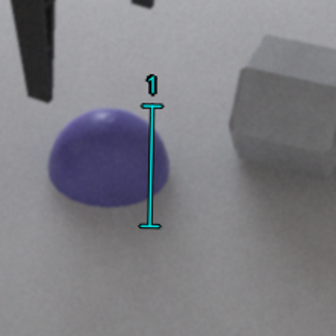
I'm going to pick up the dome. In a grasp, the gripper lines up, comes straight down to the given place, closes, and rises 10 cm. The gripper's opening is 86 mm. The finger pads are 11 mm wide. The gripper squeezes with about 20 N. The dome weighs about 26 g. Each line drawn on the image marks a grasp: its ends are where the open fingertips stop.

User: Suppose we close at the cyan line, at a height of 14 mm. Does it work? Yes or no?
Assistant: No
